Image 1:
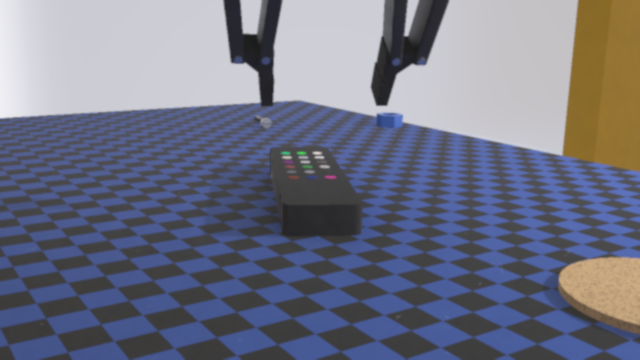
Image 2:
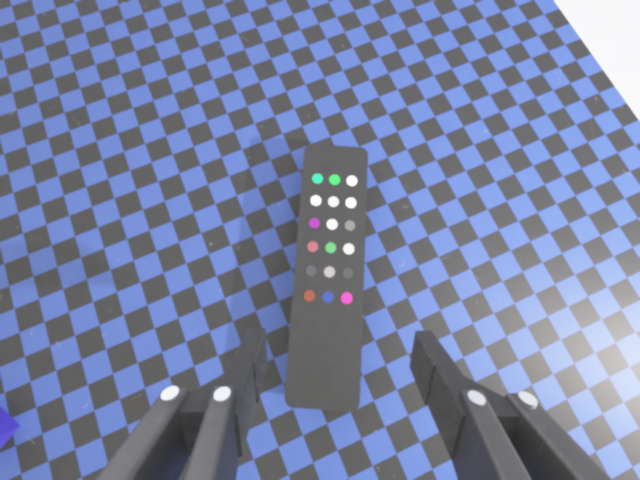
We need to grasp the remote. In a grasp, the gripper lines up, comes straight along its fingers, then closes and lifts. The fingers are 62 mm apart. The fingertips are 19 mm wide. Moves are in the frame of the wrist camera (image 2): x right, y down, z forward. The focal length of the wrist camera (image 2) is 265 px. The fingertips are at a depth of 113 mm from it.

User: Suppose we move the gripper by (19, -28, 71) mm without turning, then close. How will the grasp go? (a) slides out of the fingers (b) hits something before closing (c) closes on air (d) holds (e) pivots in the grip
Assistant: b
